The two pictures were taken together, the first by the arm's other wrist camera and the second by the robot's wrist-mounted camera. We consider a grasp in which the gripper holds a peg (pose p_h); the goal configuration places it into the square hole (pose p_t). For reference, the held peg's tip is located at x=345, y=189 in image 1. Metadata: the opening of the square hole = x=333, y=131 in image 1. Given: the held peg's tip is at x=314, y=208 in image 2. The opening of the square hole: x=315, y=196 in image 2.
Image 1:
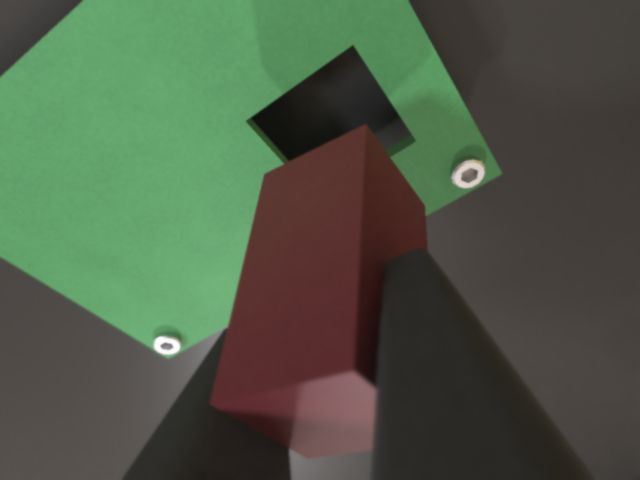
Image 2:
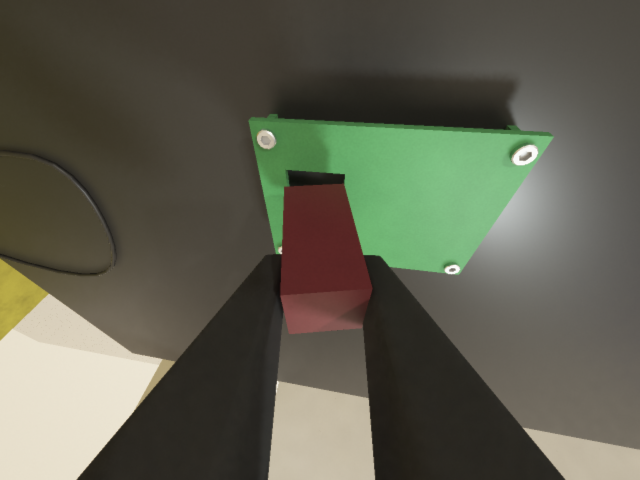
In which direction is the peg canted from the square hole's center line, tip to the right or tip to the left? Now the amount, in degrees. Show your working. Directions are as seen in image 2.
Tip at x=314, y=208
30 mm back along its center line: x=322, y=279
If it were straight, that would be at x=297, y=279
The difference has a component of 24.2 px to the right
At about 3.71 px/mm, that's 24.2 / 3.71 = 6.5 mm
Its back end leans asin(6.5 / 30) = 13° that way, so its tip points to the left
Final answer: left, 13°
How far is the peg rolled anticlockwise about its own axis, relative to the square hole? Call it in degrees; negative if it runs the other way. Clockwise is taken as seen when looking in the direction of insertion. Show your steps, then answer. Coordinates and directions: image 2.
Across its tip, its midline runs from x=287, y=210 to x=342, y=206
Matched to the square hole, that would run from x=287, y=210 to x=342, y=206
So it's rolled about 0°
Final answer: 0
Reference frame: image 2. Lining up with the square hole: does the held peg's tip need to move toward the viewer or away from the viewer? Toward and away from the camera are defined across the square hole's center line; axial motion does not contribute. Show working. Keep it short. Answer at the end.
Image 2: tip at x=314, y=208, square hole at x=315, y=196
Image 1: tip at x=345, y=189, square hole at x=333, y=131
Let g be the gap along the axis, d the offset away from image 2's camera, and s the offset to the right in image 2
s ≈ 0.9 mm
In image 2 it looks 4.2 mm out along the axis: 0.62 g + 0.79 d - 0.01 s = 4.2
In image 1 it looks 9.8 mm out along the axis: 0.5 g - 0.85 d + 0.15 s = 9.8
Solving: g = 12.2 mm, d = -4.2 mm
Final answer: away
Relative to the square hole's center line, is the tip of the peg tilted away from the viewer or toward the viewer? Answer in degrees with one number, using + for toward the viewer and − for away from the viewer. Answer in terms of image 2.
-3
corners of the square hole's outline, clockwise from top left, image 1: x=245, y=121, x=353, y=44, x=416, y=141, x=318, y=201
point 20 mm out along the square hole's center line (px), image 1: x=348, y=197
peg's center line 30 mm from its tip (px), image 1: x=332, y=348
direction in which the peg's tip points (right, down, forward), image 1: [0.09, -0.75, 0.65]
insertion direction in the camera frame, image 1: [-0.09, -0.66, 0.75]
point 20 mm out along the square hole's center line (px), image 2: x=306, y=231
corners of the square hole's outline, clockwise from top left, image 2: x=285, y=169, x=345, y=174, x=341, y=219, x=290, y=214
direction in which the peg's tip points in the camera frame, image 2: [-0.08, -0.70, 0.71]
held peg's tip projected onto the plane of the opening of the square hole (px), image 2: x=319, y=188
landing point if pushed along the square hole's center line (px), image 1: x=337, y=151
